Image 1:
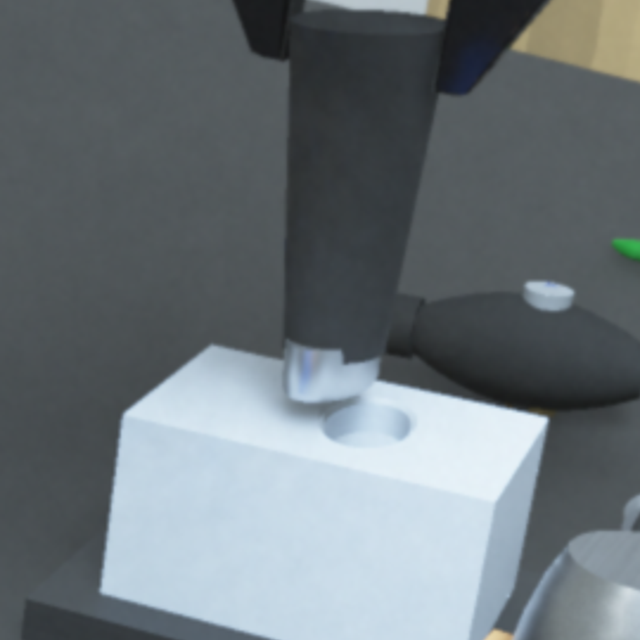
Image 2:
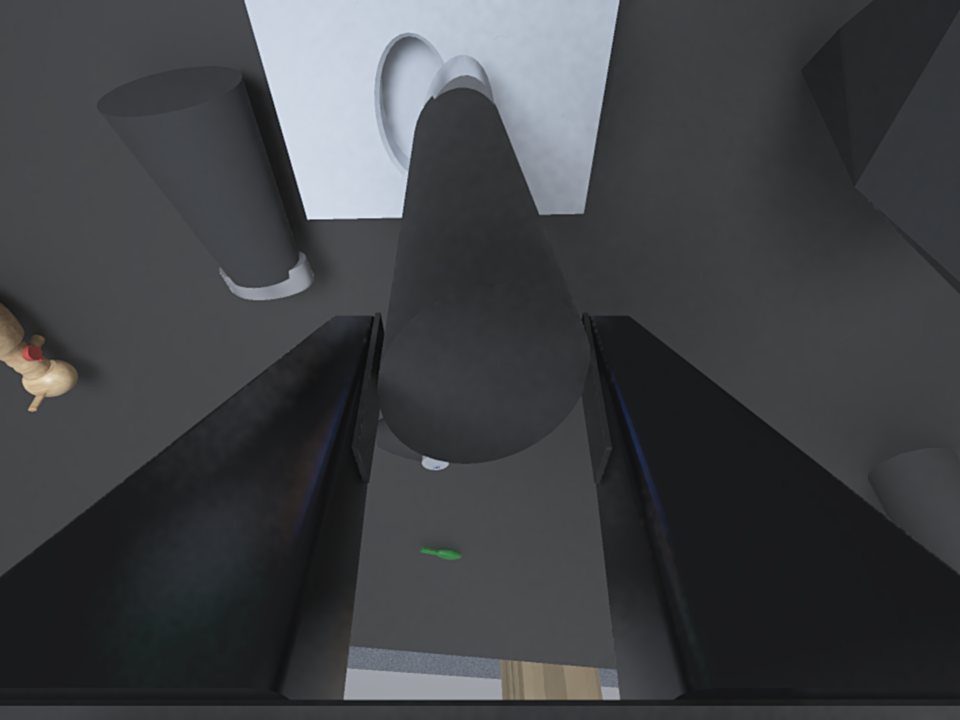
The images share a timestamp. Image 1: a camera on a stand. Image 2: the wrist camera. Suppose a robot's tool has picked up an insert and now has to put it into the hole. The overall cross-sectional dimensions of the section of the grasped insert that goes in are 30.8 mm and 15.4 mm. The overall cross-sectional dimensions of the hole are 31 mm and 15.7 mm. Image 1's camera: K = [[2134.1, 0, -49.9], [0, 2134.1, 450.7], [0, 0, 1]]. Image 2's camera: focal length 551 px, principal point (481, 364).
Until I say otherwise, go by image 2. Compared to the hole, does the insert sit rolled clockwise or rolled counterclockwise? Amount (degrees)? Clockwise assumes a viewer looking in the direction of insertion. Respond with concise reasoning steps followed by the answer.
Across its tip, its midline runs from (421, 125) to (489, 131)
Matched to the hole, that would run from (421, 129) to (490, 127)
So it's rolled about 8° clockwise
Answer: 8° clockwise

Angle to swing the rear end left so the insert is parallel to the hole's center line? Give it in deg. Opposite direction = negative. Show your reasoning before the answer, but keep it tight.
Tip at (456, 128)
50 mm back along its center line: (472, 291)
If it were straight, that would be at (457, 288)
The difference has a component of 15.1 px right
At about 6.45 px/mm, that's 15.1 / 6.45 = 2.3 mm
Its rear end leans asin(2.3 / 50) = 3° that way, so its tip points left
Answer: 3

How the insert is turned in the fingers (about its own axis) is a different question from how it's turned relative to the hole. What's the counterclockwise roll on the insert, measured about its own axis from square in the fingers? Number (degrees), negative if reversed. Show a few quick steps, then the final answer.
Across its tip, its midline runs from (421, 125) to (489, 131)
Square in the fingers, that would run from (421, 130) to (490, 127)
So it's rolled about 8° clockwise
Answer: -8

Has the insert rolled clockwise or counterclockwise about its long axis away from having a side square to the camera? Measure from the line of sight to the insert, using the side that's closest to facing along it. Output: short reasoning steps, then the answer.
Across its tip, its midline runs from (421, 125) to (489, 131)
Square to the camera, that would run from (422, 132) to (490, 125)
So it's rolled about 12° clockwise
Answer: Clockwise
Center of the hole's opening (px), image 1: (368, 421)
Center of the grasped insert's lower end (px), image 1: (329, 383)
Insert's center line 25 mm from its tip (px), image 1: (344, 257)
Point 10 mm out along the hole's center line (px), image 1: (377, 373)
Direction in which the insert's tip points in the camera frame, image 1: [-0.05, 0.94, 0.33]
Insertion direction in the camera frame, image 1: [-0.09, 0.93, 0.35]
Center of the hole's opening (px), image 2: (416, 115)
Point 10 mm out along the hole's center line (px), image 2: (414, 138)
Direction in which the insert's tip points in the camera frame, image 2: [-0.08, -0.77, 0.63]
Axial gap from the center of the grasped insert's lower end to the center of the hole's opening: 5.9 mm
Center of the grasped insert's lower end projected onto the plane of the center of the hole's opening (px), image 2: (455, 115)
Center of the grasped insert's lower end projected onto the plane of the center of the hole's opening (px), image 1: (325, 412)
